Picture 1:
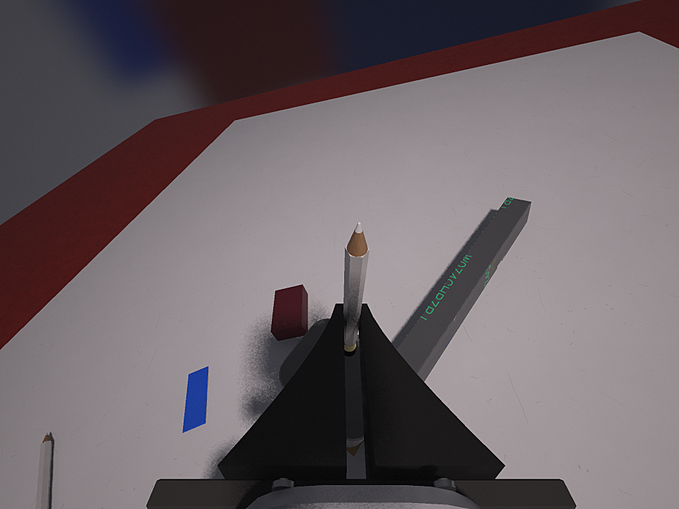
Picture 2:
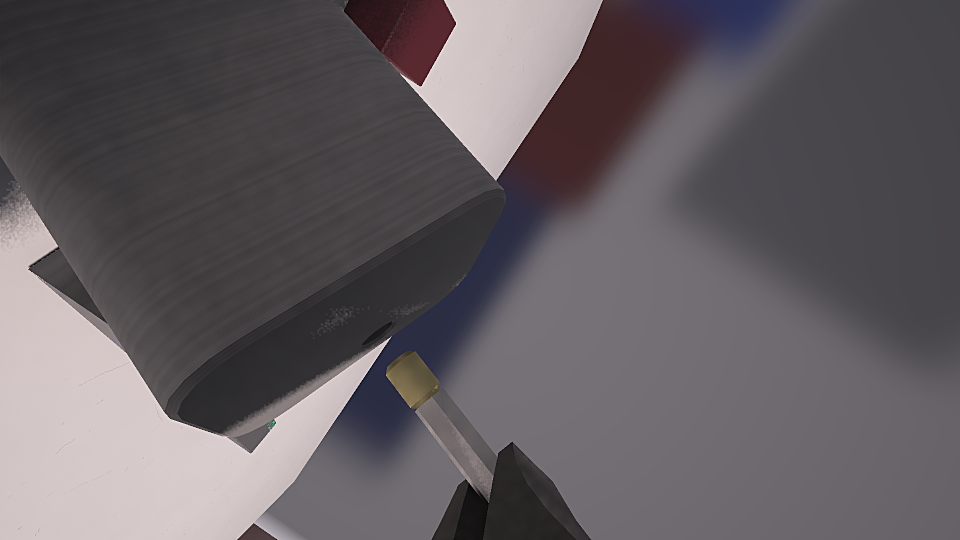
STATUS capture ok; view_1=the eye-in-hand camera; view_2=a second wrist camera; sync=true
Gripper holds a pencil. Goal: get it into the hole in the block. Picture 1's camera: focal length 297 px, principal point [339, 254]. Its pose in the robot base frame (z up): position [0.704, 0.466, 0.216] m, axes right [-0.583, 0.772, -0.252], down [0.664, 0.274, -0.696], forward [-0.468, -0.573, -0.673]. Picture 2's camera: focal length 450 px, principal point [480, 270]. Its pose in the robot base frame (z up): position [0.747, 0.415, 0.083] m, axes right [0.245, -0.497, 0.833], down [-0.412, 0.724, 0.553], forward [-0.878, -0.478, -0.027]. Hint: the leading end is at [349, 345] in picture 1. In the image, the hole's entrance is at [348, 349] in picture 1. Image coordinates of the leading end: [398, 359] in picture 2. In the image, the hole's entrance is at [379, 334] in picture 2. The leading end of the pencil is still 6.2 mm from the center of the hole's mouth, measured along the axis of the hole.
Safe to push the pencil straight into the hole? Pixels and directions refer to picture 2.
Yes. It's lined up and straight, so slide it straight in.
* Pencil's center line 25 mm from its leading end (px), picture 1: [350, 327]
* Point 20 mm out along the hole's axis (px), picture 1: [349, 336]
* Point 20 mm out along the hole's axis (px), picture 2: [442, 417]
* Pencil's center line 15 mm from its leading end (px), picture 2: [446, 422]
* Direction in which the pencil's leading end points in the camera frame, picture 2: [-0.64, -0.75, 0.17]
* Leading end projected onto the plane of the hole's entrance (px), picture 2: [378, 334]
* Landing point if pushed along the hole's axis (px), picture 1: [348, 349]
